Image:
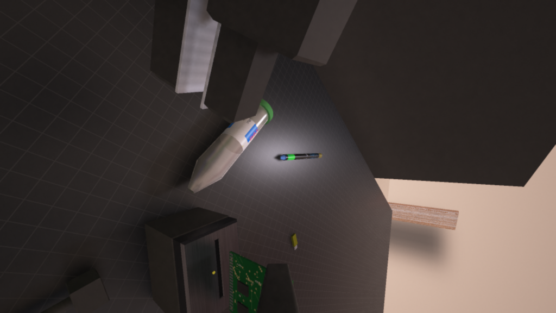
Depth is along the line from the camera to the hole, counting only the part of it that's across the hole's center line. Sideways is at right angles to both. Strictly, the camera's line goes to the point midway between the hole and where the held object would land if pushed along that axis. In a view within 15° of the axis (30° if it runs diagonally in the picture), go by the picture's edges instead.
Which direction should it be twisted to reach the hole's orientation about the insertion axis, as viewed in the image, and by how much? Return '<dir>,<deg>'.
counterclockwise,5
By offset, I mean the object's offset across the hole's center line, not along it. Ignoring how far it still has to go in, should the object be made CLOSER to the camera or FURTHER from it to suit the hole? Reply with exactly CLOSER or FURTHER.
CLOSER
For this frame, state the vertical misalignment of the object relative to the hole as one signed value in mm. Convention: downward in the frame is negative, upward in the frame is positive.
-3 mm
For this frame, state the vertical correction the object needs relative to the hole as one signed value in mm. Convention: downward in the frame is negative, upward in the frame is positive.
+3 mm
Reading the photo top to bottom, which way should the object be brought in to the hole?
Toward the top
